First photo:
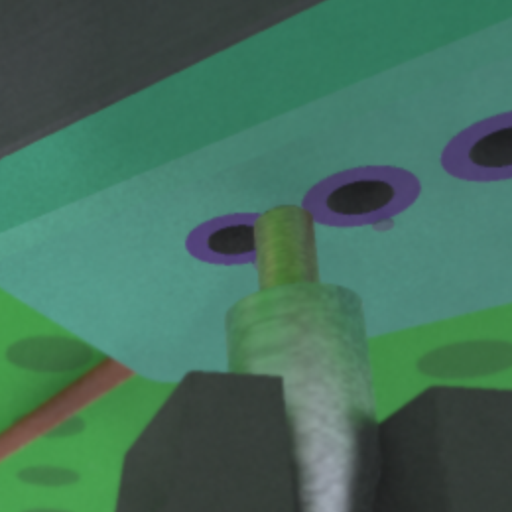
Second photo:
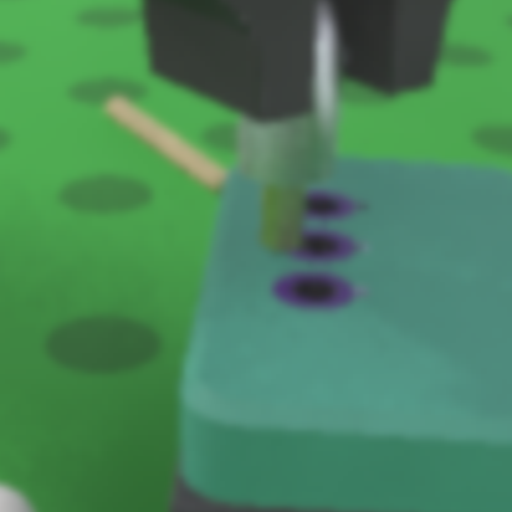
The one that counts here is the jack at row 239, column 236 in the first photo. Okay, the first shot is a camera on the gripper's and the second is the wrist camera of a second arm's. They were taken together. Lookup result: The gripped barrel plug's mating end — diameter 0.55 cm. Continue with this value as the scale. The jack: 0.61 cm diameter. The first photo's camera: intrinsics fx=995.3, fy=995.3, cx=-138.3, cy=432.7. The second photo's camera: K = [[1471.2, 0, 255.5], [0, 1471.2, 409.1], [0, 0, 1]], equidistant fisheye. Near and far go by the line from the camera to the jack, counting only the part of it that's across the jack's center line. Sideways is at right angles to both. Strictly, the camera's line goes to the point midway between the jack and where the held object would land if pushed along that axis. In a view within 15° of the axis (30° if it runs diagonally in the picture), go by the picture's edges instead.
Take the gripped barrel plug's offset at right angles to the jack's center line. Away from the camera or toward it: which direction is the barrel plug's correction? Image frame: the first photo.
Away from the camera.
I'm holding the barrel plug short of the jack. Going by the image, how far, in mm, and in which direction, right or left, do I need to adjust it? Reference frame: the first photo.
4.5 mm, left
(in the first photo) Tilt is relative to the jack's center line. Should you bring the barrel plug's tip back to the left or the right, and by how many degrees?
The right, 1.7°
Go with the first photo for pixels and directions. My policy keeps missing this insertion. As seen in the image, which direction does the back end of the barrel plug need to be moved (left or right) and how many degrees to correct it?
Left, 1.7 degrees
